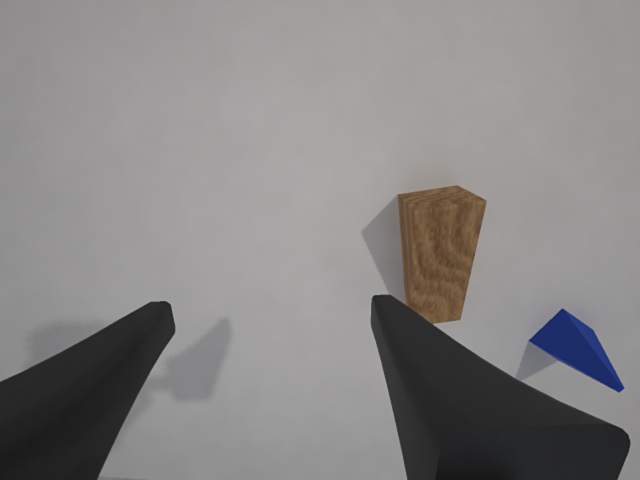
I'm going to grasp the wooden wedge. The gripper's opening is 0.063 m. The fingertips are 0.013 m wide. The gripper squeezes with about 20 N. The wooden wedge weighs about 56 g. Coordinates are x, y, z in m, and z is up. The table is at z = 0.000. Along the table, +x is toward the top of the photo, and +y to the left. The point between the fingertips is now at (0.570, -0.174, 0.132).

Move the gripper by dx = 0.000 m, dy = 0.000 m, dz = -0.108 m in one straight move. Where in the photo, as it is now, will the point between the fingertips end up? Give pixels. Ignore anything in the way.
(291, 216)

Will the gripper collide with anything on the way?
No.

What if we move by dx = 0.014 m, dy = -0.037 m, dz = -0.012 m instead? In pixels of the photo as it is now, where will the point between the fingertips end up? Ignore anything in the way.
(383, 258)

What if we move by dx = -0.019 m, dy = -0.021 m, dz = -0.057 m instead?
(329, 281)

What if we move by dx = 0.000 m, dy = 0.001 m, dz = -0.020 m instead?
(275, 284)

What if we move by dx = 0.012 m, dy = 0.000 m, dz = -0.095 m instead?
(289, 203)
